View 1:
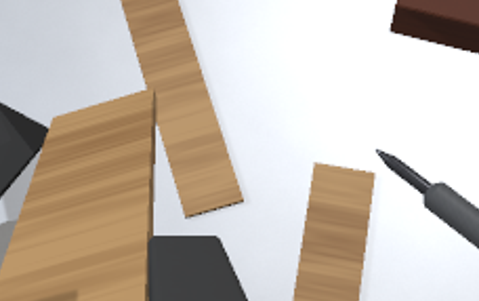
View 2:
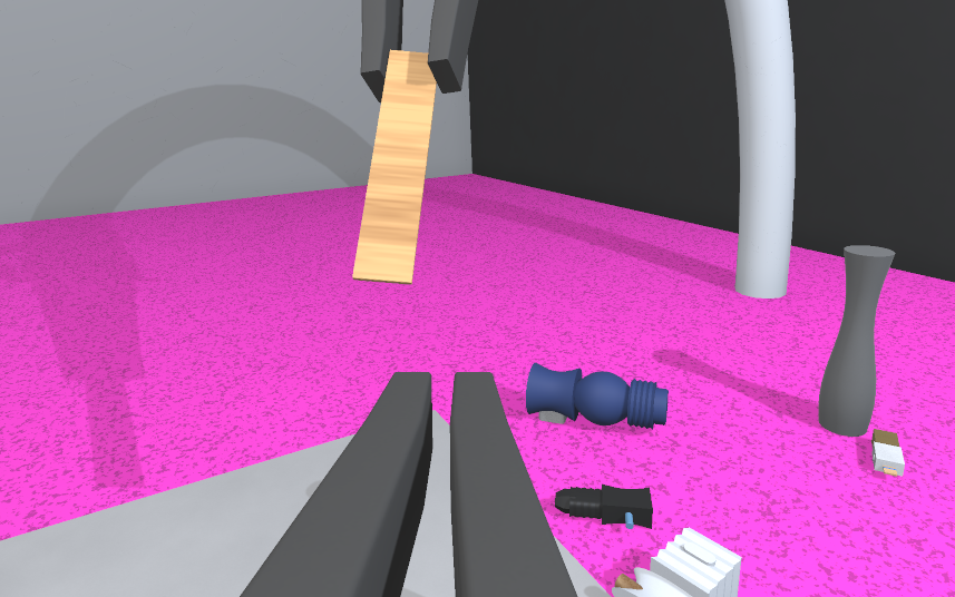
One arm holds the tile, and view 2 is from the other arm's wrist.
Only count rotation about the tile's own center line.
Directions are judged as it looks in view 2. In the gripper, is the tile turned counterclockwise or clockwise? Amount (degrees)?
Clockwise, 18°

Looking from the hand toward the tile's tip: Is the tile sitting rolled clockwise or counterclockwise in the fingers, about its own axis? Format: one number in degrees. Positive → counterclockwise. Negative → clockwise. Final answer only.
+18

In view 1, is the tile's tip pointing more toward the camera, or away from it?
Away

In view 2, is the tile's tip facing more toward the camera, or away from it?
Toward

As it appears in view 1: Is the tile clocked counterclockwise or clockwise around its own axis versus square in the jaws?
Counterclockwise
